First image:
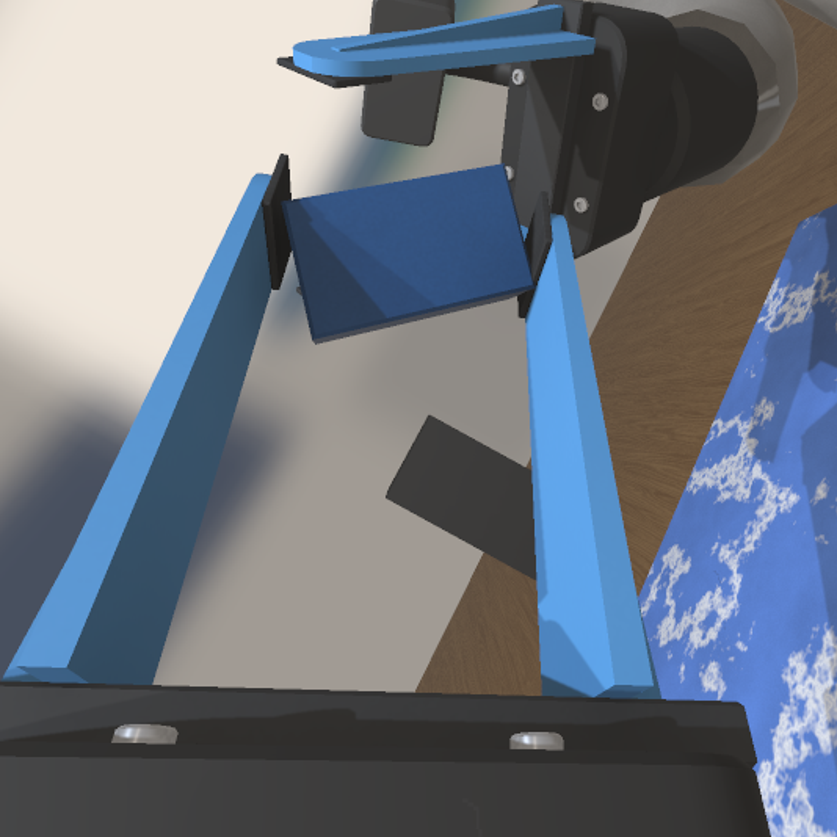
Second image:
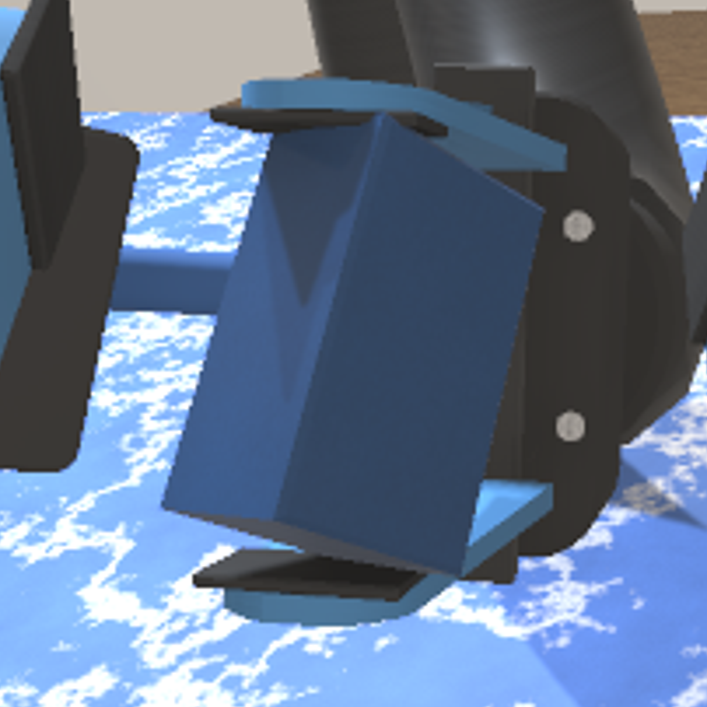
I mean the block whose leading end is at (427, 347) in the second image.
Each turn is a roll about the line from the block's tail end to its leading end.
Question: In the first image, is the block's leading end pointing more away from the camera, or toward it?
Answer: away
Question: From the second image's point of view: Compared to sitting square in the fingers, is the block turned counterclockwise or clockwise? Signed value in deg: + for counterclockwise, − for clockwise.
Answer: -20
